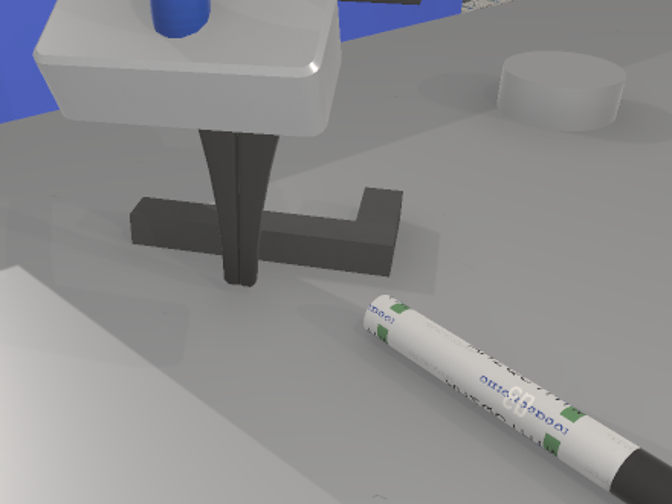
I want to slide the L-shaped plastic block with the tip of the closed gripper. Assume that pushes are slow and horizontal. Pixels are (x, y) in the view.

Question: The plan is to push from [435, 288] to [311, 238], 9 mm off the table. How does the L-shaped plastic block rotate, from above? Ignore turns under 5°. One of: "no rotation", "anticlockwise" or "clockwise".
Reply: anticlockwise
